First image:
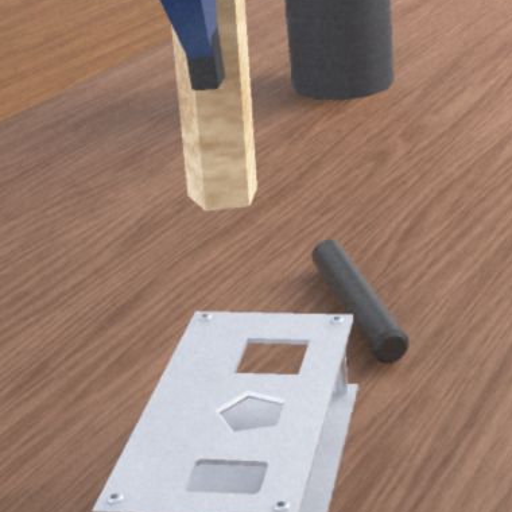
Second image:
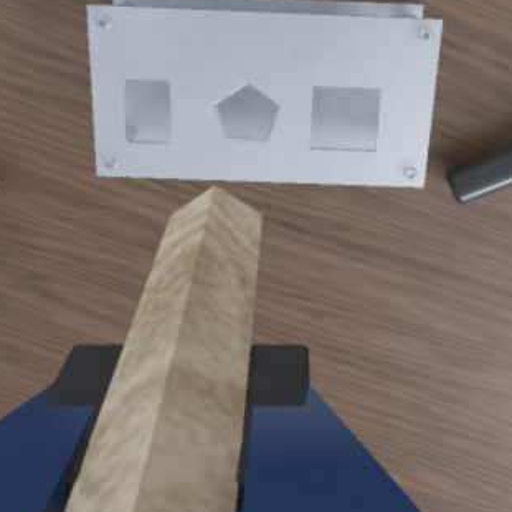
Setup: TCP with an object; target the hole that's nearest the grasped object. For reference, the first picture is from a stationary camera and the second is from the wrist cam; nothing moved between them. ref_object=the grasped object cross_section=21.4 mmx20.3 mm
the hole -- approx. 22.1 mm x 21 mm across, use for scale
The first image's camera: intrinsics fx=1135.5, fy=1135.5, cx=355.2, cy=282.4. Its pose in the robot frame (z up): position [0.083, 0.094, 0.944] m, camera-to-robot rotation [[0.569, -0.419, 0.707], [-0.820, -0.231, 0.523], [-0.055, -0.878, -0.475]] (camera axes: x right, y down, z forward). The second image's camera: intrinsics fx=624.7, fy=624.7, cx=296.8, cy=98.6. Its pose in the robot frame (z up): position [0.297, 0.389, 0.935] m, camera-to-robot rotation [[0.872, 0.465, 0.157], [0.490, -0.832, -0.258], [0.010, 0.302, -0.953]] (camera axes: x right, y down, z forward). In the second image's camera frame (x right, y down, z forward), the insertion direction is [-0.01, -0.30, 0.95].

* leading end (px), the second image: [217, 227]

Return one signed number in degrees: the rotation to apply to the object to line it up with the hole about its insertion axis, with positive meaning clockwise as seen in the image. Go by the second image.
2.5
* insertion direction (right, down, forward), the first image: [0.06, 0.88, 0.48]
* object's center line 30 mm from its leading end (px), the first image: [216, 103]
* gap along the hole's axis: 81.1 mm
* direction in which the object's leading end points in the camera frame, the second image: [-0.01, -0.34, 0.94]
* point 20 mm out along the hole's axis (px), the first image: [245, 361]
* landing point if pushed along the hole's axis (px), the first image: [250, 413]
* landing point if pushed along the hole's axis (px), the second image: [242, 115]
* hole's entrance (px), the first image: [251, 411]

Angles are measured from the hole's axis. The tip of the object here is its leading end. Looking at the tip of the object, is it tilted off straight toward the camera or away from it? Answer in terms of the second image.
Toward

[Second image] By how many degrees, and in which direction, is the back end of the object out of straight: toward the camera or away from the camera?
2.2°, away from the camera
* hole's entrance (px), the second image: [246, 115]
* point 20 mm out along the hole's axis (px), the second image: [242, 135]
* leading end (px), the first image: [223, 196]

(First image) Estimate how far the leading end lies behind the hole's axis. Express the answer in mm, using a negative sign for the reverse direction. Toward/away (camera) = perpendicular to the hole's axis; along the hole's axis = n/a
-1.4

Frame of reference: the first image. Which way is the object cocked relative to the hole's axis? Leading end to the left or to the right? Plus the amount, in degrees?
left, 2.1°
